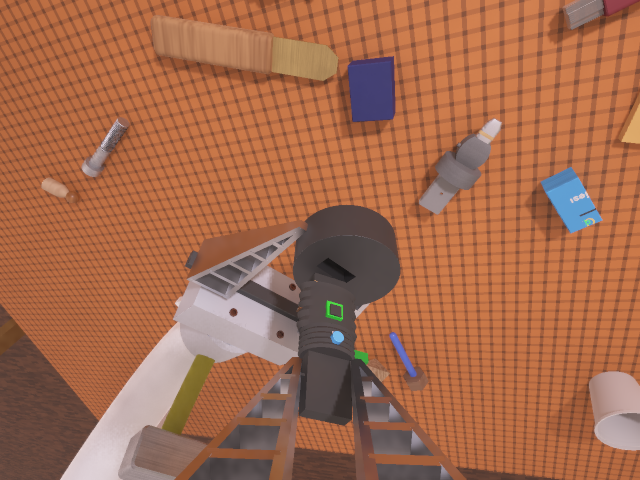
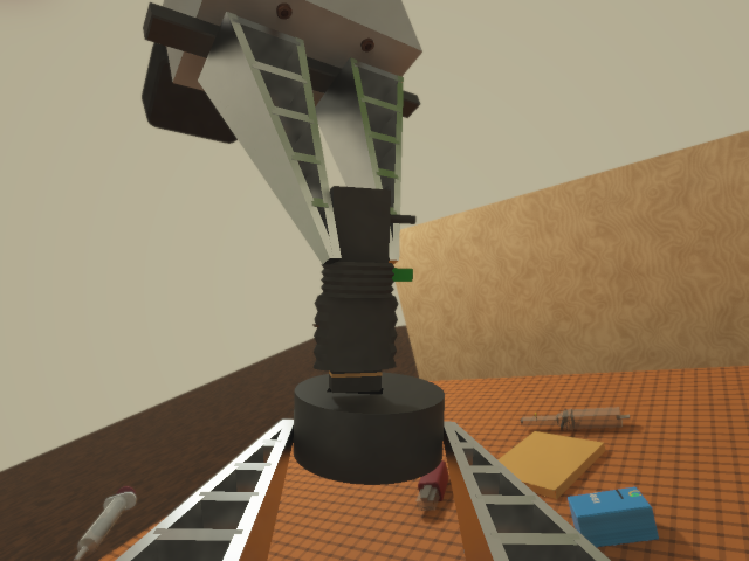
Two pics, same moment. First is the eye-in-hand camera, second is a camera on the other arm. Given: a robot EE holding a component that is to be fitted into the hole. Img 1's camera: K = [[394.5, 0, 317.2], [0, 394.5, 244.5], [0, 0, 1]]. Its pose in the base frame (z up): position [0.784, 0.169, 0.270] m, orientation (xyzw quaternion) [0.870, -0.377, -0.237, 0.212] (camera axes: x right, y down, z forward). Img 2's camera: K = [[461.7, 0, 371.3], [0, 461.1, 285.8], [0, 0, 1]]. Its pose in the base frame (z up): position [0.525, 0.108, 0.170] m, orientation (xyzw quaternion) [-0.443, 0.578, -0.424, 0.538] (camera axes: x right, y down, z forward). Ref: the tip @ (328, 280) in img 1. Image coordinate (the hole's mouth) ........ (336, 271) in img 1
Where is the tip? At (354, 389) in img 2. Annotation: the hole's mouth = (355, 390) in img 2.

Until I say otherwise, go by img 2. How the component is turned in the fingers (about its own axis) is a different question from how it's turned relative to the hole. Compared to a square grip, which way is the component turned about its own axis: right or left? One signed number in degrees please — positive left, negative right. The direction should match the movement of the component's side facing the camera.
24

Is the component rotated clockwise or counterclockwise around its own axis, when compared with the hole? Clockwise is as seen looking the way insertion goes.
counterclockwise

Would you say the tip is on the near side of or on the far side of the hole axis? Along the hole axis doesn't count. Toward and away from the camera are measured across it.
near side

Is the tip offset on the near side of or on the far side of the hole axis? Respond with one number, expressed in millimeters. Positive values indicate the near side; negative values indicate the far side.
6.0

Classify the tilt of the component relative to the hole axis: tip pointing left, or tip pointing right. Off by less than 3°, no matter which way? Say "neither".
neither

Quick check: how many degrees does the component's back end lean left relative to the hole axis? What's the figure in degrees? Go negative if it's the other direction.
0
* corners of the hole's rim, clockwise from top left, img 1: (316, 266), (328, 257), (356, 276), (344, 284)
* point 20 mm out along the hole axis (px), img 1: (336, 306)
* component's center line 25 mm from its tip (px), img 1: (327, 325)
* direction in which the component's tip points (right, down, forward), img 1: [0.03, -0.70, 0.71]
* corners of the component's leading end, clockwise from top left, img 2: (329, 388), (375, 386), (379, 390), (332, 393)
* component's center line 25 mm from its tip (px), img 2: (356, 312)
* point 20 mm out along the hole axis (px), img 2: (357, 330)
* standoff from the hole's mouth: 1.9 mm
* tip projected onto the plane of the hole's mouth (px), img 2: (354, 395)
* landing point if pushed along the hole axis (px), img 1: (328, 277)
